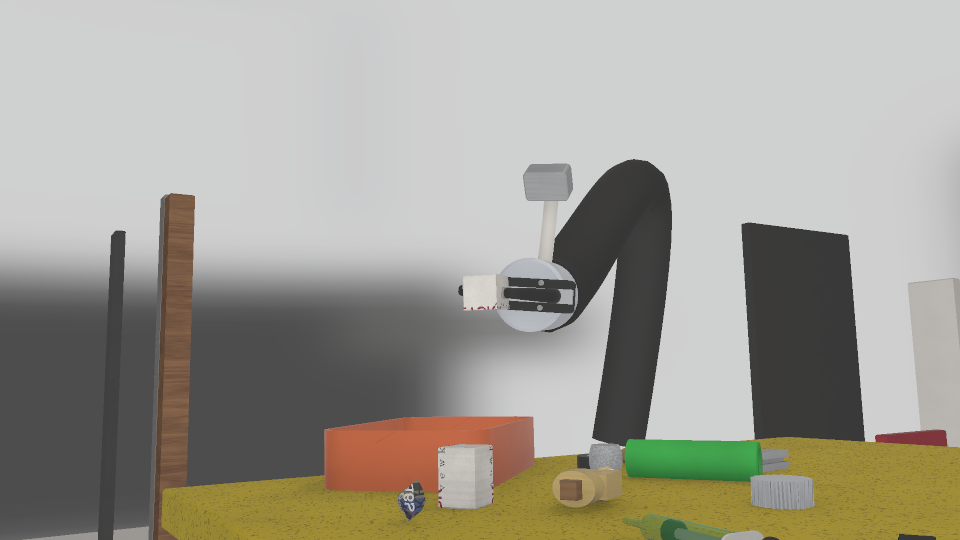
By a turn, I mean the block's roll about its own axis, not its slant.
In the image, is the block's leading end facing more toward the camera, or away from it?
Toward
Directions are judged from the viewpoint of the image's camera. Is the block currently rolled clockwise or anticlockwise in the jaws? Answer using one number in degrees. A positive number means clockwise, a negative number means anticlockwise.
-6
